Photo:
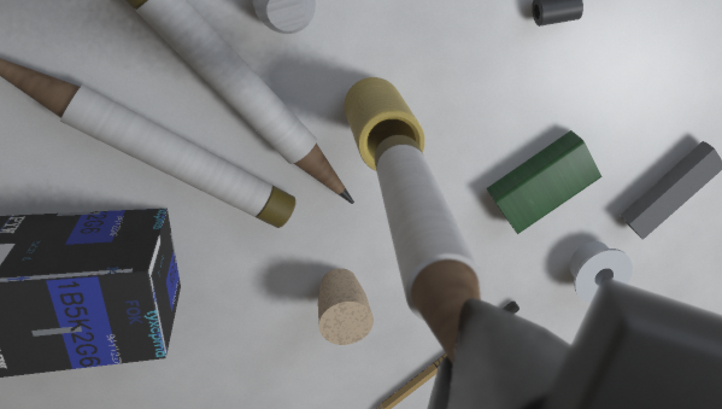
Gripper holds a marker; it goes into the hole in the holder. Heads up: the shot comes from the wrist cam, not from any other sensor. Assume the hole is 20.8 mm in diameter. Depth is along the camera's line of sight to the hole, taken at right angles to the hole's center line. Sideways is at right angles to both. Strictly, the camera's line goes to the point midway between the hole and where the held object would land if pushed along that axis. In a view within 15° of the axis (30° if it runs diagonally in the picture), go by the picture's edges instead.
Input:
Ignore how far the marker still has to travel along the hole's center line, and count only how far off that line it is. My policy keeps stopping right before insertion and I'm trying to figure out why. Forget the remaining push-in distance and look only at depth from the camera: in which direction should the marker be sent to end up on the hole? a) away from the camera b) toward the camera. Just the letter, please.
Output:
a
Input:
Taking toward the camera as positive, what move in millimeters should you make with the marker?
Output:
-7 mm
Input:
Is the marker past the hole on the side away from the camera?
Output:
No
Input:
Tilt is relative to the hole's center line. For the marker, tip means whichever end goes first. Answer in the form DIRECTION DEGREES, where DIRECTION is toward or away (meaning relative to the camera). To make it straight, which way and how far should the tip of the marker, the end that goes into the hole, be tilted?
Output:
toward 6.8
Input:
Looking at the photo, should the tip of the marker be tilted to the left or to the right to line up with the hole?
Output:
To the left.
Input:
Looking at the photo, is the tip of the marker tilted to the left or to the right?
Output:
To the right.
